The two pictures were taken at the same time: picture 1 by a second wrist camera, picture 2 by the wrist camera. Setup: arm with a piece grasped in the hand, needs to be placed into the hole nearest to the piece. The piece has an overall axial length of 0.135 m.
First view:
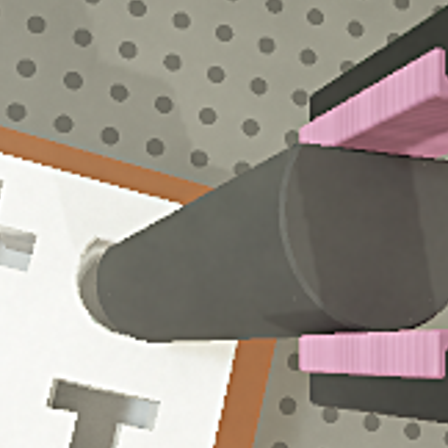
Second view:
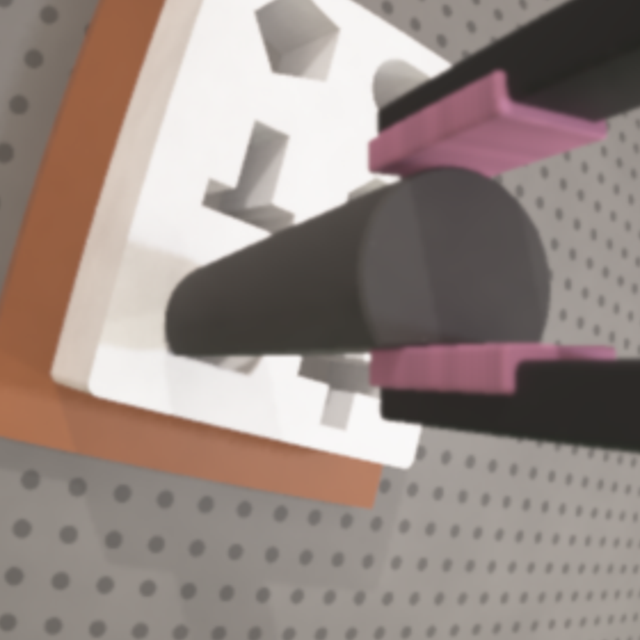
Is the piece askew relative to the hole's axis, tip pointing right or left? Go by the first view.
left

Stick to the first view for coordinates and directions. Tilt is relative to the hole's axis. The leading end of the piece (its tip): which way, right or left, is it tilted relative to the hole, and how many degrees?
Left, 12°

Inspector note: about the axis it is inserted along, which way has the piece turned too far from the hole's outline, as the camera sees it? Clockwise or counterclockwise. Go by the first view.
counterclockwise

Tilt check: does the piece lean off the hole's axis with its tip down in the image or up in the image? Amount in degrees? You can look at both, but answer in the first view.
up, 4 deg

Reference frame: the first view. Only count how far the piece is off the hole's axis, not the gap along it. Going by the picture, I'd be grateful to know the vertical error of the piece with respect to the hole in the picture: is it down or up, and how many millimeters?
Down, 3.4 mm
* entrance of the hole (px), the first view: [134, 280]
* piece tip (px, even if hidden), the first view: [153, 284]
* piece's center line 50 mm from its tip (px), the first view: [206, 269]
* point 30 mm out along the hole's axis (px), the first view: [140, 264]
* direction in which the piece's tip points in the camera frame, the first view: [-0.39, 0.00, 0.92]
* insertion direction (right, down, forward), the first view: [-0.20, 0.07, 0.98]
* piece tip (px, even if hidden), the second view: [222, 322]
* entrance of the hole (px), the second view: [217, 332]
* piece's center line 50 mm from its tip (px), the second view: [278, 312]
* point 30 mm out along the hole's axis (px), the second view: [263, 335]
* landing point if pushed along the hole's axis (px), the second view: [204, 321]
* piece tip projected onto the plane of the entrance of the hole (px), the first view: [150, 290]
